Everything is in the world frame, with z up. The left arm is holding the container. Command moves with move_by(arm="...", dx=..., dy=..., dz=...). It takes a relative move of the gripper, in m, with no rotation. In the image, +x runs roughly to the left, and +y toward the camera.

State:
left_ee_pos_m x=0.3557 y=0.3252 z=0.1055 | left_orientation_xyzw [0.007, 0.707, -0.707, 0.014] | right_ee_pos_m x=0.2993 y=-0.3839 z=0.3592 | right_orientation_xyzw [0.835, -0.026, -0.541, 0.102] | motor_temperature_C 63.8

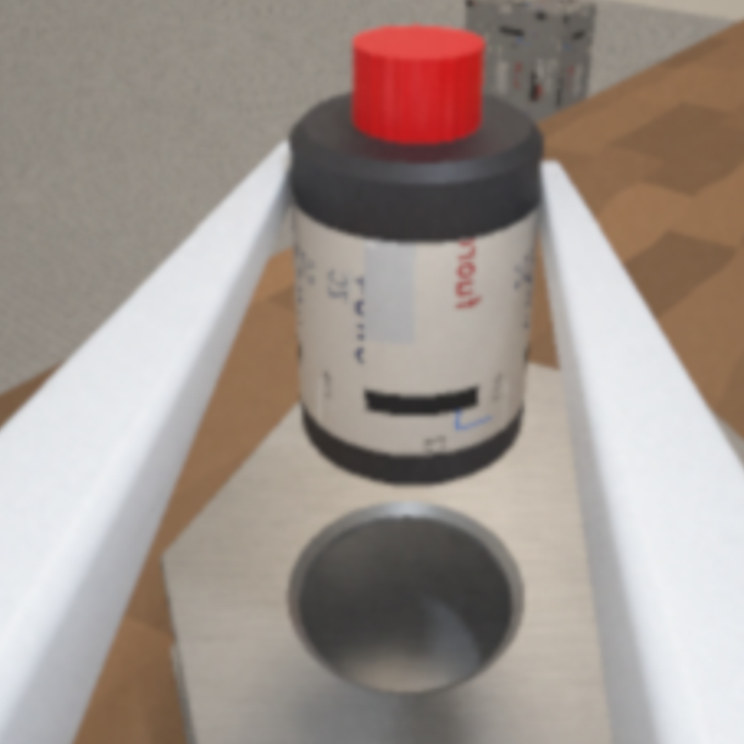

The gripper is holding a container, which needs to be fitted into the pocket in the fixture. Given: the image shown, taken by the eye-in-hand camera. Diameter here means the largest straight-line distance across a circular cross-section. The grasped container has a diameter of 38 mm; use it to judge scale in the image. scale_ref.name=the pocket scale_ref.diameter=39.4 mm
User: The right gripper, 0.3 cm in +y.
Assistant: move_by(arm="right", dx=0.0000, dy=0.0030, dz=0.0000)
